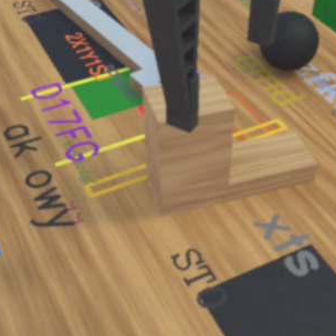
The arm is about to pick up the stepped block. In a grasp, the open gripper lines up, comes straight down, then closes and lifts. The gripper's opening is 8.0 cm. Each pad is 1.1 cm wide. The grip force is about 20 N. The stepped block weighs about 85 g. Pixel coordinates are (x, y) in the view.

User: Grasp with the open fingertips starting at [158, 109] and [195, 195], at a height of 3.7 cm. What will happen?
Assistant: It's held firmly, and lifts cleanly.
